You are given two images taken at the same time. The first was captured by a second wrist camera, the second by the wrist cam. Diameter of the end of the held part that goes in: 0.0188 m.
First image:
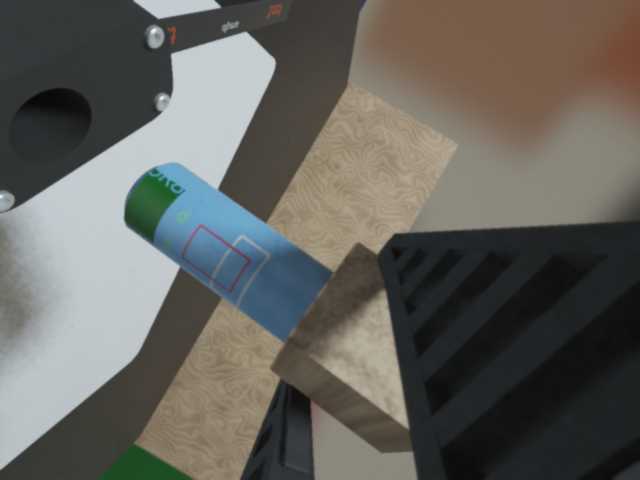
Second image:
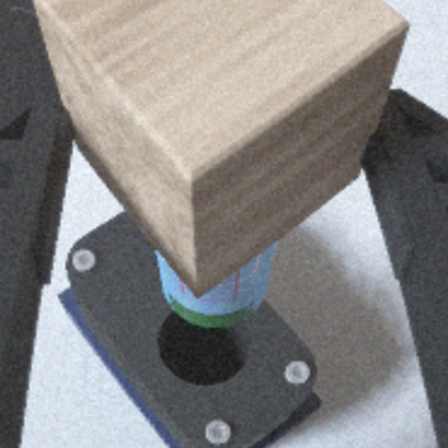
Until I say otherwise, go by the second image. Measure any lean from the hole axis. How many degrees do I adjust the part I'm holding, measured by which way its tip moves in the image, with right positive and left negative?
-2°
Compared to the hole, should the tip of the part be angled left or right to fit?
Left.
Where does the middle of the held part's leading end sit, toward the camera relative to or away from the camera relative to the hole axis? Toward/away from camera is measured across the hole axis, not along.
away
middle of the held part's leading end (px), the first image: x=150, y=192
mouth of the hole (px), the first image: x=53, y=127
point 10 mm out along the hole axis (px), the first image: x=87, y=153
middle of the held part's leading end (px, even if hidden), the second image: x=215, y=282
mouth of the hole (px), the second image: x=204, y=341
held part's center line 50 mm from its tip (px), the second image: x=216, y=149
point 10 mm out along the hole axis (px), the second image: x=206, y=329
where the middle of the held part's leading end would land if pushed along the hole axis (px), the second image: x=209, y=318
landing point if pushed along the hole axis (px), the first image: x=72, y=131
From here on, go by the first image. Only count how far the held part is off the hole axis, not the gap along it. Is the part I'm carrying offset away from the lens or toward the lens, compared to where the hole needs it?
It's offset away from the lens.
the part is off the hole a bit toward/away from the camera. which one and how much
away, 5.0 mm
